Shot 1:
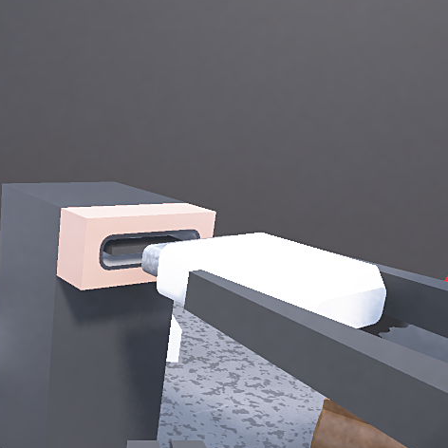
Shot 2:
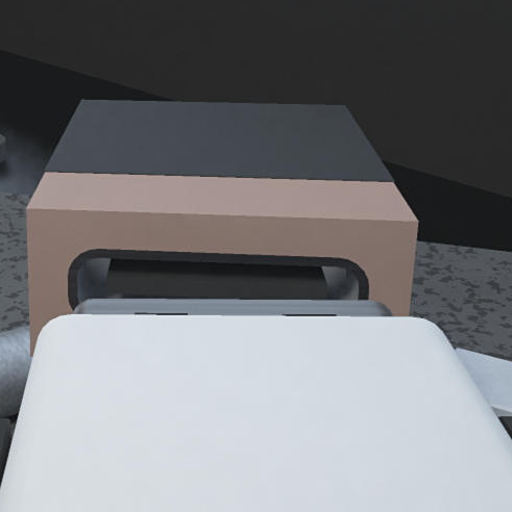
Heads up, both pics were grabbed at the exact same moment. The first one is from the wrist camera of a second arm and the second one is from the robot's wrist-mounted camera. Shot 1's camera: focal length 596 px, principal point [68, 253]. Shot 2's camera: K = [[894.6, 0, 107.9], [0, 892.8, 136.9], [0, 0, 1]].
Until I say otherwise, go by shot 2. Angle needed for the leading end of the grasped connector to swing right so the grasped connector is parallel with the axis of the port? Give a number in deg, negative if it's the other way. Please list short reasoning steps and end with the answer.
Leading end at [230, 330]
20 mm back along its center line: [251, 449]
If it were straight, that would be at [239, 448]
The difference has a component of 11.8 px right
At about 12.28 px/mm, that's 11.8 / 12.28 = 1.0 mm
Its tail end leans asin(1.0 / 20) = 3° that way, so its leading end points left
Answer: +3
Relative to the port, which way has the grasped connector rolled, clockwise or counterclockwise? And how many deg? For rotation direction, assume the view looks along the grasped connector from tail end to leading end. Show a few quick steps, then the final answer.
Across its leading end, its midline runs from [72, 329] to [392, 332]
Matched to the port, that would run from [71, 327] to [392, 334]
So it's rolled about 1° counterclockwise
Answer: 1 deg counterclockwise
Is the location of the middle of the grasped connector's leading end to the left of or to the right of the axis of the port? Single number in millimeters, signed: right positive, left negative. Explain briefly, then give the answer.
Leading end at [230, 330], port at [215, 292]
Gap along the axis ≈ 14.3 mm
Pushed straight in, it lands at [226, 272]
Its miss has a component of 12.0 px right
Scale that way ≈ 8.44 px/mm
Offset = 12.0 / 8.44 = 1.4 mm
Answer: +1.4
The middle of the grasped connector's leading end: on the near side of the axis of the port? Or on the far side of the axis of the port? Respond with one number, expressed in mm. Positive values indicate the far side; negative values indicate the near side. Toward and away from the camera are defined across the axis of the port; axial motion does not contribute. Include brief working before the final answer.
Shot 2: leading end at [230, 330], port at [215, 292]
Shot 1: leading end at [189, 253], port at [152, 248]
Let g be the gap along the axis, d the offset away from shot 2's camera, and s the offset to the right in shot 2
s ≈ 1.4 mm
In shot 2 it looks 4.0 mm out along the axis: 0.44 g + 0.9 d - 0.01 s = 4.0
In shot 1 it looks 9.5 mm out along the axis: 0.66 g + 0.34 d + 0.67 s = 9.5
Solving: g = 14.3 mm, d = -2.5 mm
Answer: -2.5
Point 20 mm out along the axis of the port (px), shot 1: [199, 268]
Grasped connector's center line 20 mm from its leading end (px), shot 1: [248, 274]
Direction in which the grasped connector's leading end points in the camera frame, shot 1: [-0.54, -0.26, 0.80]
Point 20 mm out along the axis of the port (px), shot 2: [219, 381]
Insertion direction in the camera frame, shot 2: [0.10, -0.28, 0.96]
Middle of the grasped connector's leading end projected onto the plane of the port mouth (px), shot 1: [156, 239]
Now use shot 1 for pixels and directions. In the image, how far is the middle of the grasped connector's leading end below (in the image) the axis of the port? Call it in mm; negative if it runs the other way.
-2.8
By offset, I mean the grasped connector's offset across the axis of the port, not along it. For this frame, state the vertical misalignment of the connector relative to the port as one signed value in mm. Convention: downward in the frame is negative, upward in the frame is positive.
+2.8 mm
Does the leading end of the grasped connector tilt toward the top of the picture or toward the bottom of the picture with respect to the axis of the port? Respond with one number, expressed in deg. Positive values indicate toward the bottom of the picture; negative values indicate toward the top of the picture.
+1
